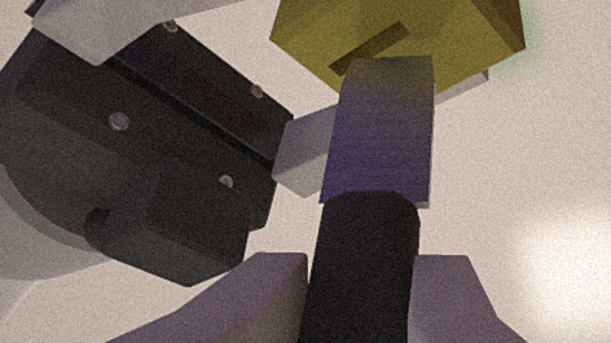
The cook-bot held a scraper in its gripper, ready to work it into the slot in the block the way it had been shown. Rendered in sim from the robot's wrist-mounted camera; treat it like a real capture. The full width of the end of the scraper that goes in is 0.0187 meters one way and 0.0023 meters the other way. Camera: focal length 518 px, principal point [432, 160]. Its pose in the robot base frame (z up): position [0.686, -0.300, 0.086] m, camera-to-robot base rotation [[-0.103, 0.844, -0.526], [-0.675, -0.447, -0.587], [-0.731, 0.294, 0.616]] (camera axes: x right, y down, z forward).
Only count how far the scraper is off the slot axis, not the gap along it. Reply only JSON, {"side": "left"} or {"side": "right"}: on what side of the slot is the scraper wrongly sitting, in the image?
{"side": "right"}

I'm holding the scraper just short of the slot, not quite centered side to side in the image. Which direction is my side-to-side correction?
Leftward.

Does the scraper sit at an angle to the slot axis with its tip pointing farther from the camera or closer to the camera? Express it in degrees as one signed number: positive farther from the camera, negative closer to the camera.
-1

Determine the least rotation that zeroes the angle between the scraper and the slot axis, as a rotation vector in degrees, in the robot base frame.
[0, 2, 0]

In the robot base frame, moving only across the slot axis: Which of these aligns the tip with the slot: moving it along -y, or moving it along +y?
+y

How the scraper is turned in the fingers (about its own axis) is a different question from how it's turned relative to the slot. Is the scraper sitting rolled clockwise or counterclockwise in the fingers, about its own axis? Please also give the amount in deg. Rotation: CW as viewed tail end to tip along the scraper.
counterclockwise, 6 degrees

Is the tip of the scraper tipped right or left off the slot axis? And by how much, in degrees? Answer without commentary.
right, 1 degree

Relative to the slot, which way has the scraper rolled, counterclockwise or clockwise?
clockwise

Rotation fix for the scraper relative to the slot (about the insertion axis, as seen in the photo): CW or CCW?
CCW

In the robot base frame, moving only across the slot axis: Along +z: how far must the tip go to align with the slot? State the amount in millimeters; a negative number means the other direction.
4

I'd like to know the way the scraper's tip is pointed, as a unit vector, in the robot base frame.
[-1.00, 0.00, 0.09]
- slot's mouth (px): [367, 50]
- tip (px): [392, 58]
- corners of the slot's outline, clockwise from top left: [326, 66], [398, 20], [411, 33], [340, 77]
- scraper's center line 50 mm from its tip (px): [363, 289]
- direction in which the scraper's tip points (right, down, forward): [0.04, -0.81, 0.58]
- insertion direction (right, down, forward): [0.01, -0.80, 0.60]
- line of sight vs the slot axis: 42 degrees
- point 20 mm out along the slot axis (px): [358, 122]
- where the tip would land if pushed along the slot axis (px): [392, 51]
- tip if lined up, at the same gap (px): [366, 58]
